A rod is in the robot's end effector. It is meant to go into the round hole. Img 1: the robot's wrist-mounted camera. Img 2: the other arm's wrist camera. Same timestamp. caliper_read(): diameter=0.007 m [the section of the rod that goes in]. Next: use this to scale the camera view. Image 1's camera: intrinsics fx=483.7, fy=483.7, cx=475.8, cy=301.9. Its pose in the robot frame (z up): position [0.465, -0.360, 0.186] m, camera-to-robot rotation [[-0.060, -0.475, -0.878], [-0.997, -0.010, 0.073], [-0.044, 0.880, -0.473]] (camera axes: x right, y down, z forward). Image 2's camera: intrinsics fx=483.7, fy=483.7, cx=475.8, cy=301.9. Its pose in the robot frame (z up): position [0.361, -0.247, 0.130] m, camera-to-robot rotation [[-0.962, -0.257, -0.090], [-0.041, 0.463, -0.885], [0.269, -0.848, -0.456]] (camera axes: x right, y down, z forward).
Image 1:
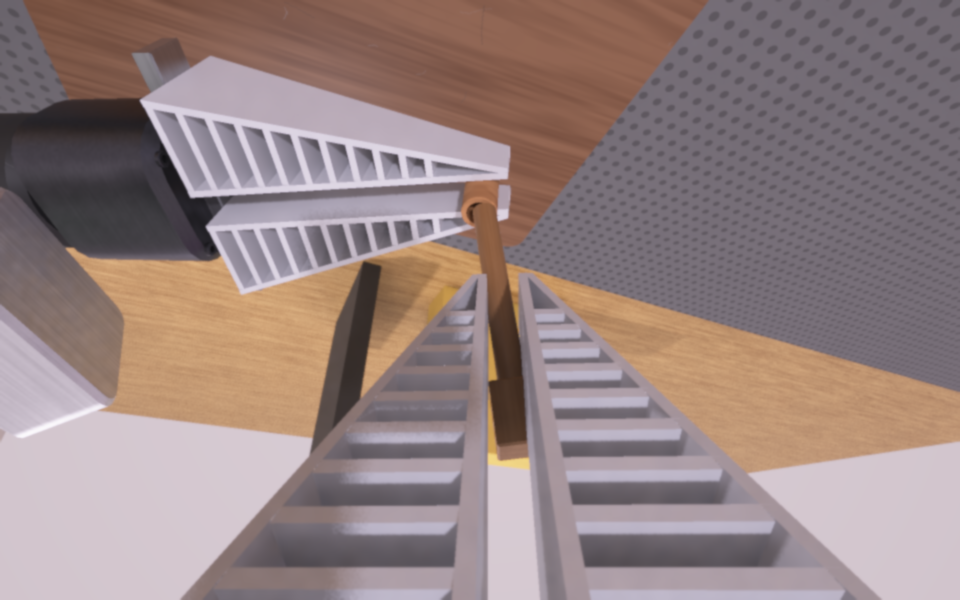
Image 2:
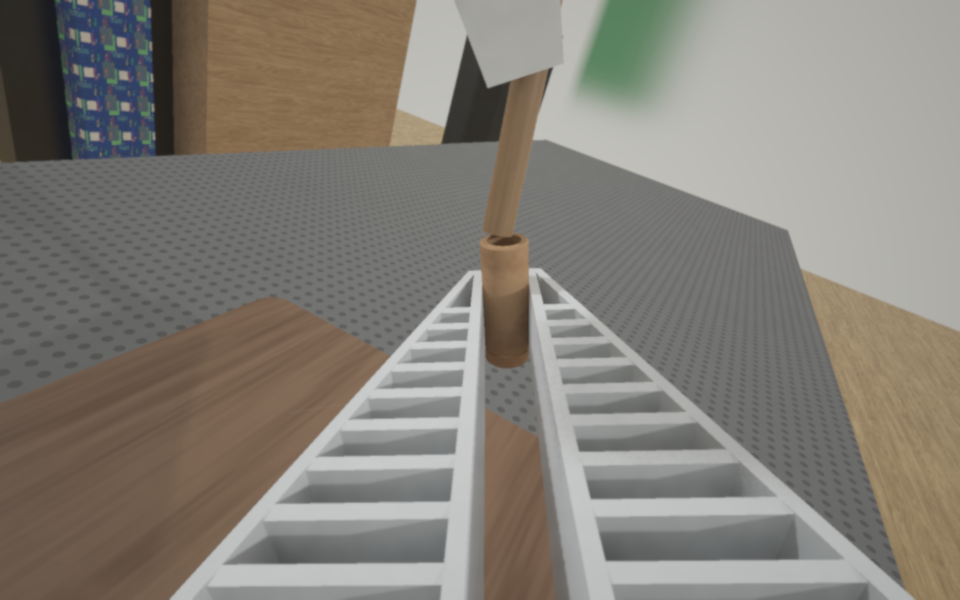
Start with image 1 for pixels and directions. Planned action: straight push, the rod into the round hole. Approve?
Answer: Not yet. Tilt the rod's back end 10° left and 12° toward the camera, pivoting on its tip. Move the rod 1.5 mm left and 1.7 mm away from the camera. Then guide it straight in.

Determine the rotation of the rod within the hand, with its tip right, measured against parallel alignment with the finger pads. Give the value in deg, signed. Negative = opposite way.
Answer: -6
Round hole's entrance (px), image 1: (479, 213)
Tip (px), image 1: (484, 211)
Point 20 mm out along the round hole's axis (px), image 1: (475, 253)
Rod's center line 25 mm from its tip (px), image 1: (495, 278)
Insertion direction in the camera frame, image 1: [0.06, -0.68, 0.73]
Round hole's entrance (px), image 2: (504, 239)
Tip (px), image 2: (497, 232)
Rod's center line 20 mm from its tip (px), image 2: (515, 141)
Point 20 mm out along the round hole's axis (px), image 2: (501, 148)
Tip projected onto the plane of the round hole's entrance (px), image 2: (497, 237)
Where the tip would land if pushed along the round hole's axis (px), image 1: (484, 209)
